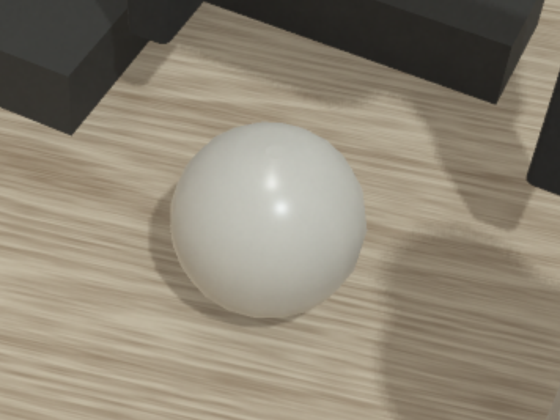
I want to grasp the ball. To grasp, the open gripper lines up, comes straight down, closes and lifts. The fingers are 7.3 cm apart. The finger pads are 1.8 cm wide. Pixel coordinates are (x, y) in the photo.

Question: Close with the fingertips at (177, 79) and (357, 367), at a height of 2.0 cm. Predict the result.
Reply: It's held firmly, and lifts cleanly.
